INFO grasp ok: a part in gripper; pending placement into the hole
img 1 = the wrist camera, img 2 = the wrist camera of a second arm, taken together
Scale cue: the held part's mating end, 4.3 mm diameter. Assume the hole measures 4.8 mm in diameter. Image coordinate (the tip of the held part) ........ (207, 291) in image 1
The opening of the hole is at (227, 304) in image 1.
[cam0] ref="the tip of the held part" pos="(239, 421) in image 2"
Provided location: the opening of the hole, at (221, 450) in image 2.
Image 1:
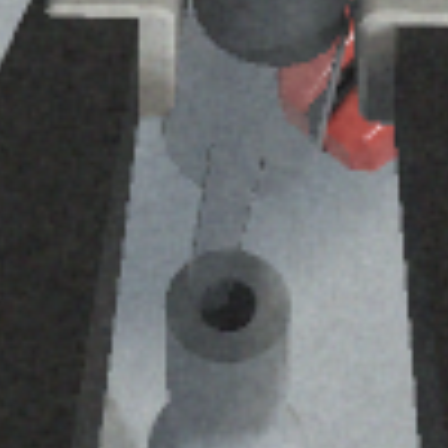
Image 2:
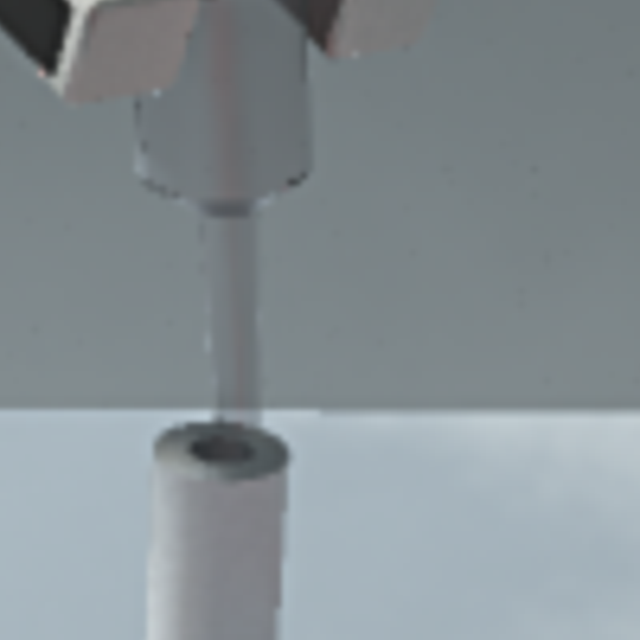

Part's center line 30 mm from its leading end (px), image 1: (259, 47)
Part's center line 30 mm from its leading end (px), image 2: (218, 31)
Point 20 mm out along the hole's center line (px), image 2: (234, 192)
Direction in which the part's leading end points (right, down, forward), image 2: [0.01, 0.81, 0.58]
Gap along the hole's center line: 1.9 mm
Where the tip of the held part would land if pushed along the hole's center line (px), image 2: (238, 445)
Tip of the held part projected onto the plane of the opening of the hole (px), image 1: (207, 305)
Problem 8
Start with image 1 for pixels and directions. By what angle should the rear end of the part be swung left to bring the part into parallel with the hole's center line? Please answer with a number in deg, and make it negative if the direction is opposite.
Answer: +7
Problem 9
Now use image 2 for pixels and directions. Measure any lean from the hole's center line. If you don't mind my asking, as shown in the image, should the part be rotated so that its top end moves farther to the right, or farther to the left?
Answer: Its top end should move 5° farther to the right.
